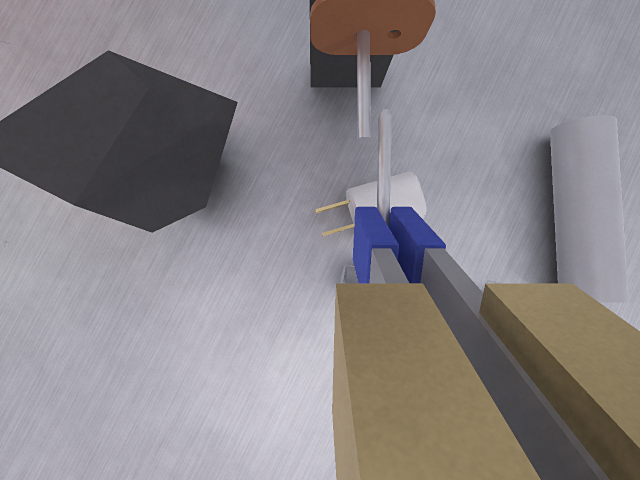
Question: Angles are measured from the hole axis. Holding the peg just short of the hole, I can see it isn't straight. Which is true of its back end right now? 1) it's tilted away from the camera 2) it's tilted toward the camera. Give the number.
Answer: 1
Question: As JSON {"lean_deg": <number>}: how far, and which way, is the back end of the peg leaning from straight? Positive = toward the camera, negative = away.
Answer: {"lean_deg": -9}
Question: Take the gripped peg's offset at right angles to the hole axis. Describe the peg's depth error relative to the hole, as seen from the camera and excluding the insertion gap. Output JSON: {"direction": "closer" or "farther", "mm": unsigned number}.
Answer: {"direction": "closer", "mm": 1.7}
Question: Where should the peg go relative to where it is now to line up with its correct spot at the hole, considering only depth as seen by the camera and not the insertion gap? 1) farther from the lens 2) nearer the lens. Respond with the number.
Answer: 1
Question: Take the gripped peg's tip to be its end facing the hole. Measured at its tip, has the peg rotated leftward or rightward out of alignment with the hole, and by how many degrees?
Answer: Rightward, 2°
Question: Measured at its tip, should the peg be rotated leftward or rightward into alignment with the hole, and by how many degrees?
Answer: Leftward, 2°
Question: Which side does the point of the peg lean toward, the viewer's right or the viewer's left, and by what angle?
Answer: The viewer's right, 2°
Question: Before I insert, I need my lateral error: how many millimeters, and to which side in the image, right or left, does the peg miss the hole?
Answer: 3.3 mm, left
